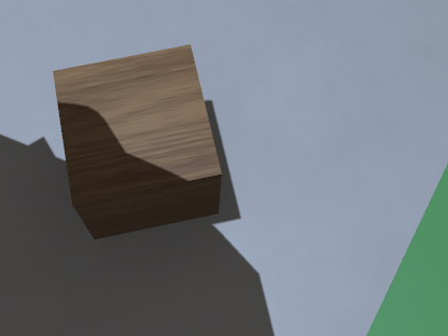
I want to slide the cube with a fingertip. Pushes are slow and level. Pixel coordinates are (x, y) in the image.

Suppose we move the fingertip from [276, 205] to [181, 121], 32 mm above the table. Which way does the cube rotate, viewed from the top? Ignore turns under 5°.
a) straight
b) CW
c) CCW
c
